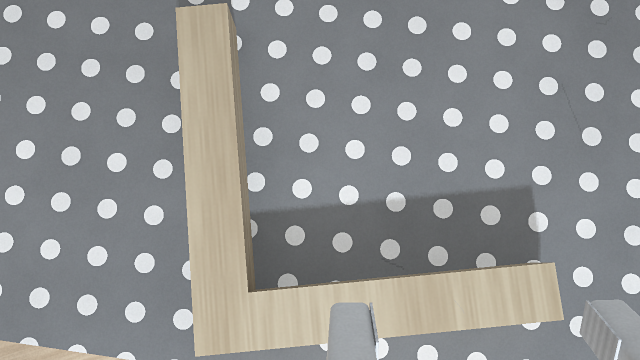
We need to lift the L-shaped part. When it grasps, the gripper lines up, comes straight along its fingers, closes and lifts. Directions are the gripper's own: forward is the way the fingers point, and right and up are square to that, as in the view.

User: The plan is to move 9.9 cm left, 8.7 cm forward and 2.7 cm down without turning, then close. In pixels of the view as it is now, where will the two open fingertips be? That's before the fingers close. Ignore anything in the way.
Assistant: [121, 251] and [246, 249]

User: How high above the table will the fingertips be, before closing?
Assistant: 1.4 cm

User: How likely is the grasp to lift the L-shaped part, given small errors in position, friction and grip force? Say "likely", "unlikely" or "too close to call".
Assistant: too close to call

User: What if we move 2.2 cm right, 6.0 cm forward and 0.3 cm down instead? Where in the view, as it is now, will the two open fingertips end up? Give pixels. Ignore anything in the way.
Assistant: [416, 225] and [563, 224]

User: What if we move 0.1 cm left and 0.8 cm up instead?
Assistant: [368, 292] and [583, 290]

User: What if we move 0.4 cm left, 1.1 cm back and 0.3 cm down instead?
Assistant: [357, 357] and [582, 355]

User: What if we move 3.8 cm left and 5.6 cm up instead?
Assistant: [204, 106] and [451, 103]

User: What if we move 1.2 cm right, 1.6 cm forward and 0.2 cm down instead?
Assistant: [408, 289] and [596, 287]

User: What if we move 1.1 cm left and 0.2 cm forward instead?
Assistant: [327, 313] and [534, 311]
